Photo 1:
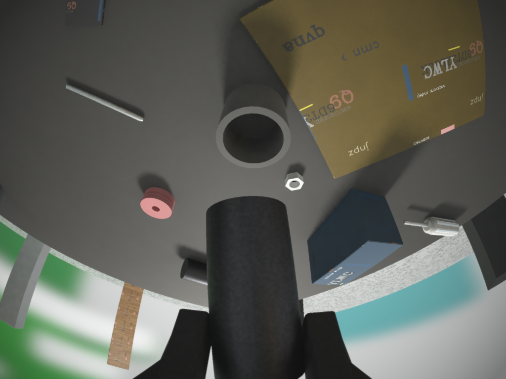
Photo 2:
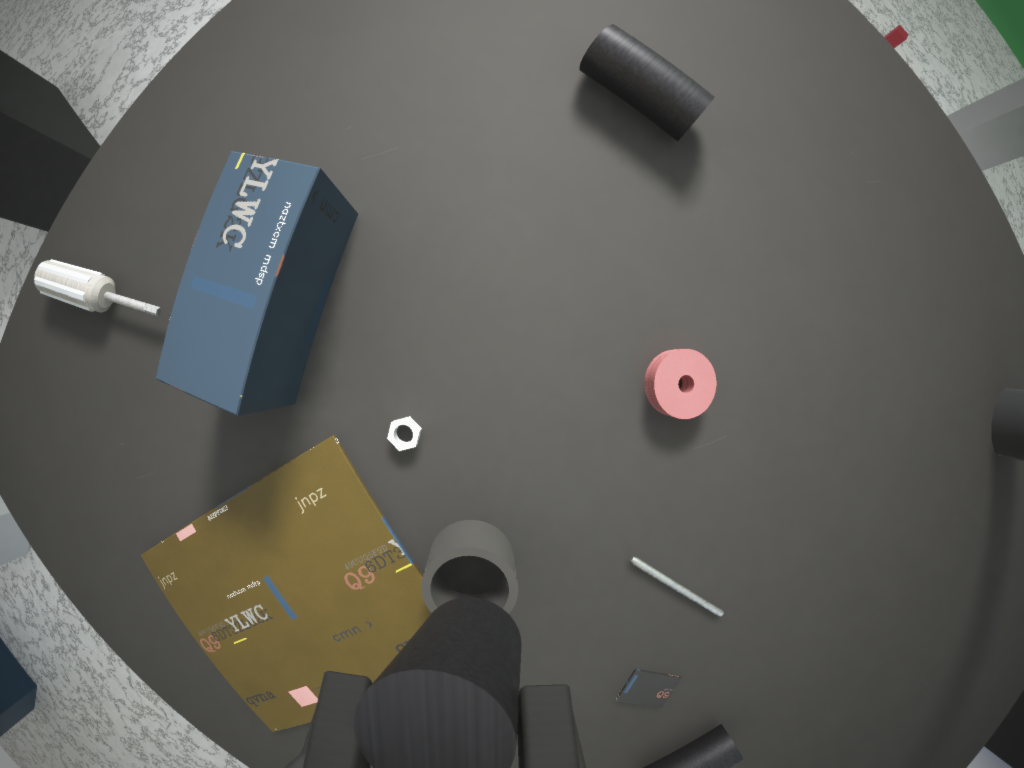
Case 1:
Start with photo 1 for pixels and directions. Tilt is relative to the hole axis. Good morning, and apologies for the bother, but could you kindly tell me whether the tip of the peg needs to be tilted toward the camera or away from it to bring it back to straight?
Away
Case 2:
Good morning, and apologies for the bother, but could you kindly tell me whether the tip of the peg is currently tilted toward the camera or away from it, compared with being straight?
Toward
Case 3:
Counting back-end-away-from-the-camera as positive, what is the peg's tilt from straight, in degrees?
15 degrees
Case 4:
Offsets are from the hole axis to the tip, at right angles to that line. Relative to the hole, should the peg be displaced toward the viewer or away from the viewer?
Toward the viewer
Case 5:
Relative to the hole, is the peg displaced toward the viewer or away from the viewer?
Away from the viewer
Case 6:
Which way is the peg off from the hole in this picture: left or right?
left
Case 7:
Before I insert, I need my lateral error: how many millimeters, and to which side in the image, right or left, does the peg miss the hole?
1.3 mm, left
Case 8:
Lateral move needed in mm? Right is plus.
1.3 mm
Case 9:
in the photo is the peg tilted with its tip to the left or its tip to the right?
left
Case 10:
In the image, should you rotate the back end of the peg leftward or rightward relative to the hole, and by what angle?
Leftward, 7°
